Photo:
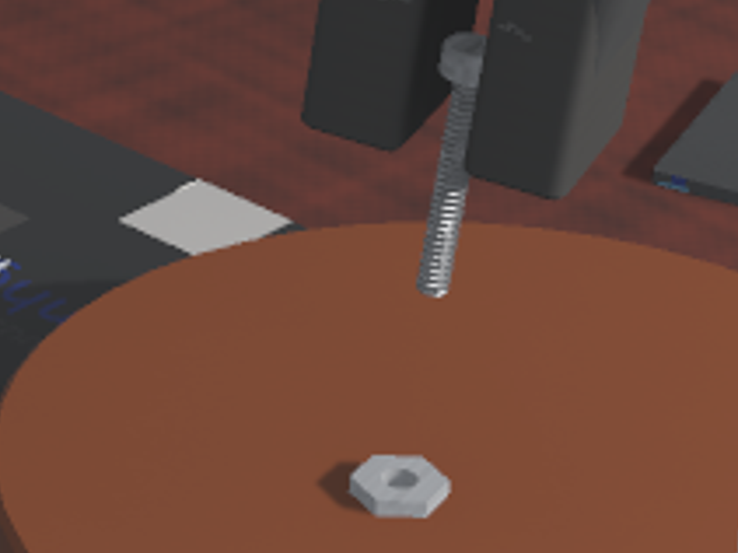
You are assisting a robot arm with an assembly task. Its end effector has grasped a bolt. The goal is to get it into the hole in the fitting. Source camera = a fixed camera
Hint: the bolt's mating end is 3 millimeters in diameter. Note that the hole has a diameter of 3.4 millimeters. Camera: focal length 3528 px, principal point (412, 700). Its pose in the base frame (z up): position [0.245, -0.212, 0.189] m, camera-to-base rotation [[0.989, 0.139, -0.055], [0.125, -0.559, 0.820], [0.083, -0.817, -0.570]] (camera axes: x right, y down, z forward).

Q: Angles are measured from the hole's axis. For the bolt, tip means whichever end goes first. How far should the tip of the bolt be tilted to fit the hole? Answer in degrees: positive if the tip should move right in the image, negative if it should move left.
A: +4°

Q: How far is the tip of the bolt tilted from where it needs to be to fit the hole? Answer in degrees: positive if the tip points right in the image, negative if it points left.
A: -4°

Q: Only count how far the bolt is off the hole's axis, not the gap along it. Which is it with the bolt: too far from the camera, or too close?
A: Too close to the camera, 1.5 mm.

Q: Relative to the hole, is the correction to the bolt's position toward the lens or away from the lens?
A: Away from the lens

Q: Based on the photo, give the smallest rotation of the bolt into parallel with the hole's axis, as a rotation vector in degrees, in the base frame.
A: [2, -4, 0]

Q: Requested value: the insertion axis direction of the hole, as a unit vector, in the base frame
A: [0.00, 0.00, -1.00]

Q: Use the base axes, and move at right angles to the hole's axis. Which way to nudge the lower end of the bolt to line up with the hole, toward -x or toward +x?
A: -x

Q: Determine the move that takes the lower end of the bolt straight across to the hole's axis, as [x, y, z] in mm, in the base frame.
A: [-1.3, 1.4, 0.0]

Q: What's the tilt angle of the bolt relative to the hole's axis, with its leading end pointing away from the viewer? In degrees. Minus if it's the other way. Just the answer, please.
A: -2
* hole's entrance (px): (400, 478)
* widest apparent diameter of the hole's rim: 38 px
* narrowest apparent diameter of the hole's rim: 19 px
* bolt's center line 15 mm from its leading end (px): (460, 134)
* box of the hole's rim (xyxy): [381, 468, 418, 488]
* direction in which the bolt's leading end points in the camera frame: [-0.16, 0.82, 0.55]
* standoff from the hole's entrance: 20.5 mm
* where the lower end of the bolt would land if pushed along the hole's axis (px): (412, 488)
